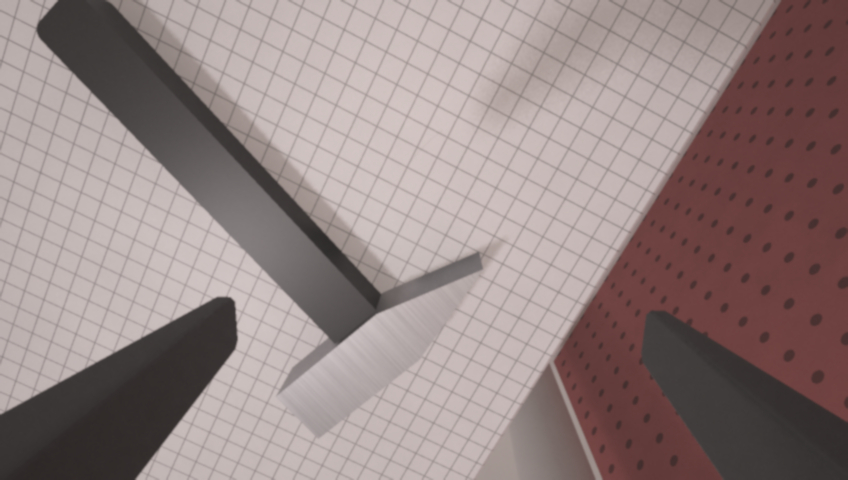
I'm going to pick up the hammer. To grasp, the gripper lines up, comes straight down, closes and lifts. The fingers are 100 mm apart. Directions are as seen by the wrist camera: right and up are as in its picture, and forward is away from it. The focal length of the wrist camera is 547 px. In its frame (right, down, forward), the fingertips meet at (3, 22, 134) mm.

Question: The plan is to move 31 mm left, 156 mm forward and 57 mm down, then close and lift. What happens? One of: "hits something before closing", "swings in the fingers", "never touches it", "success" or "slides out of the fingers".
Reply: swings in the fingers
